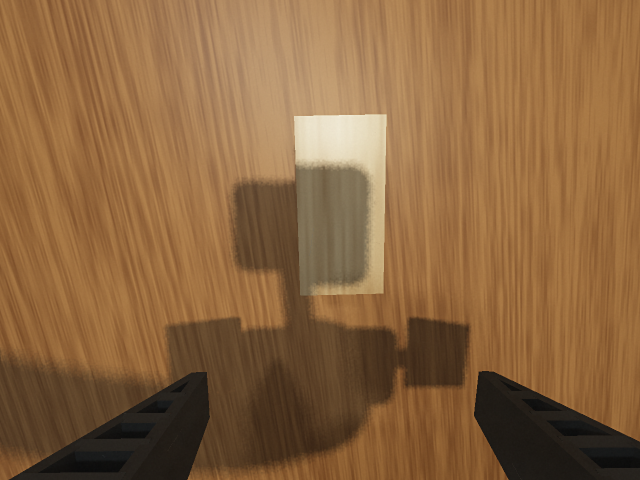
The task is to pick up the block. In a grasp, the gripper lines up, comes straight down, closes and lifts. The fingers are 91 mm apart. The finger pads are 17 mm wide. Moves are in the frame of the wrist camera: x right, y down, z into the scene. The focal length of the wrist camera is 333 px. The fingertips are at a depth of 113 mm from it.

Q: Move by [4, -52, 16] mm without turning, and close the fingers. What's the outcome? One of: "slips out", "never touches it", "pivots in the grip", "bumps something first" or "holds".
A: never touches it
